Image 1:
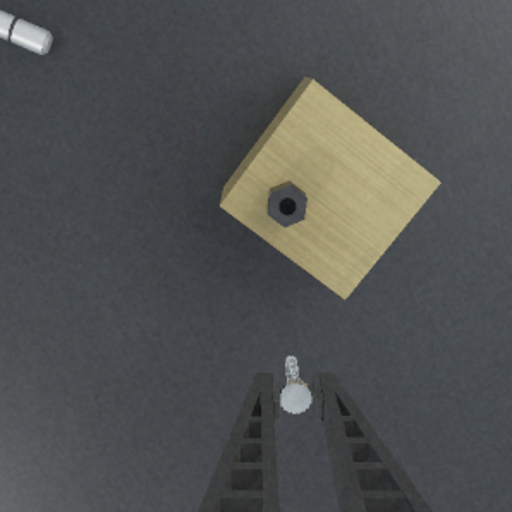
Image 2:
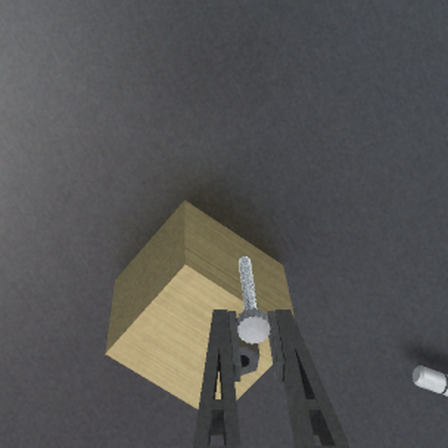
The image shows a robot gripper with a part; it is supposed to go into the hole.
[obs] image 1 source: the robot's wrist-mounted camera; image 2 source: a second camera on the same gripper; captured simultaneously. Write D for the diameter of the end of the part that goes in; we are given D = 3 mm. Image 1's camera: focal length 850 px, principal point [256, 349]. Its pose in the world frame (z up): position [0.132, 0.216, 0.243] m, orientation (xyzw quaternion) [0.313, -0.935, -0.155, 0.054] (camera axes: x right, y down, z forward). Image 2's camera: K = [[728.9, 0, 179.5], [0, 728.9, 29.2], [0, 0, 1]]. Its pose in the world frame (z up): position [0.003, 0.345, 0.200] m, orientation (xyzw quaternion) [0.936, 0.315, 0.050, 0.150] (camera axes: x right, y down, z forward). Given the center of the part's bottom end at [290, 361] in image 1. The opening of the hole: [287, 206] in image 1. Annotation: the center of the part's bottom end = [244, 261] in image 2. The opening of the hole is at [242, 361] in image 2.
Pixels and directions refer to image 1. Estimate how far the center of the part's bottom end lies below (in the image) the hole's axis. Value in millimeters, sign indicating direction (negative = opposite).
36.7
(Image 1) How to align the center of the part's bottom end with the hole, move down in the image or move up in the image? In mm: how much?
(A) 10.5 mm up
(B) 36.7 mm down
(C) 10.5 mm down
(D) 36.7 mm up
D
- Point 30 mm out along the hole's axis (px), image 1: [293, 231]
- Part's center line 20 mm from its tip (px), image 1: [294, 391]
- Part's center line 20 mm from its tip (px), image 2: [252, 316]
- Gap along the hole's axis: 6.7 mm
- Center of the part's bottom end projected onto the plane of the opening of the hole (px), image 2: [242, 245]
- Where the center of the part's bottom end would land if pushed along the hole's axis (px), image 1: [289, 352]
